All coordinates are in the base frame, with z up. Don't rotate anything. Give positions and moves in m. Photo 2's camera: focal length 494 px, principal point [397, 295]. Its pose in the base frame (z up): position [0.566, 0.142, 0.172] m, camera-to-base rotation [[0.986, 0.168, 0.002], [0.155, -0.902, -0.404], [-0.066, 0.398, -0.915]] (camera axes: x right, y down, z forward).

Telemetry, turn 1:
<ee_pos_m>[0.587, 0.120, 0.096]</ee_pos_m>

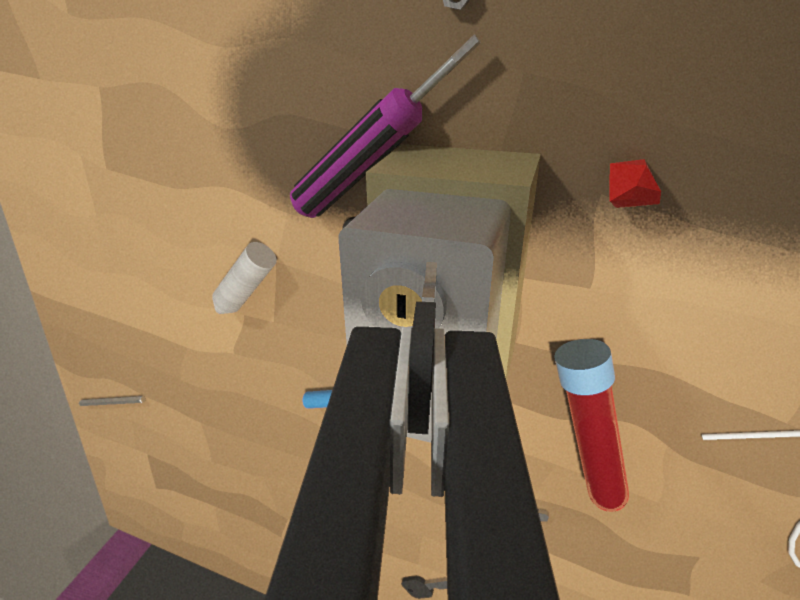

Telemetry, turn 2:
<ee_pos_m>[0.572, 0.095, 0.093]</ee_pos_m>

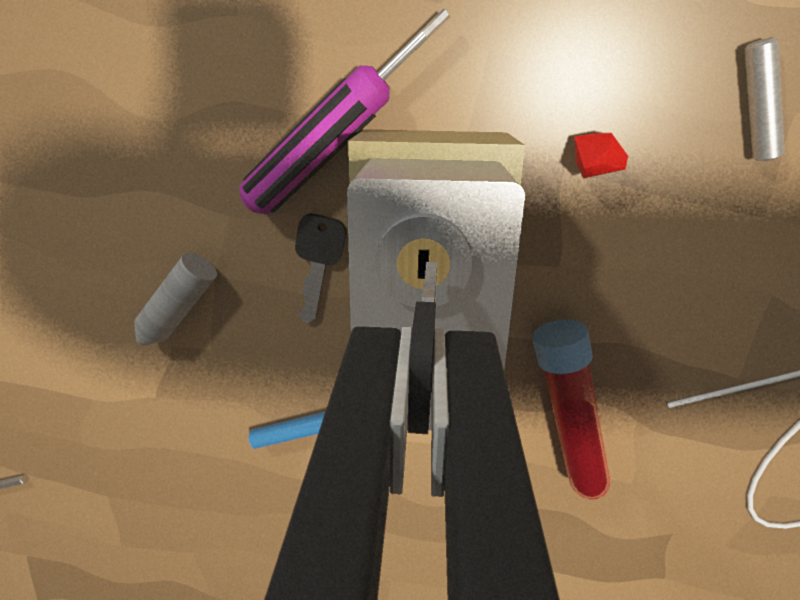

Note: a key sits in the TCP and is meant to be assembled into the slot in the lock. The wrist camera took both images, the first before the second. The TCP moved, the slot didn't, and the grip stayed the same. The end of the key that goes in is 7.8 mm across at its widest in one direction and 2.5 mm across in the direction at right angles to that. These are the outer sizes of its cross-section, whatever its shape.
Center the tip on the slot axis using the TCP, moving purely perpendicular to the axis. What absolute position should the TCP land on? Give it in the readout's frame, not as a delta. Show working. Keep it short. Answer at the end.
Now at [0.572, 0.095, 0.093]
Move by [-0.002, -0.001, 0.000]
x: 0.572 - 0.002 = 0.570
y: 0.095 - 0.001 = 0.094
z: 0.093 + 0.000 = 0.093
Answer: [0.570, 0.094, 0.093]
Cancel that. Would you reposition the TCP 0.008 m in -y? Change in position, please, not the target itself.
[0.000, -0.008, 0.000]
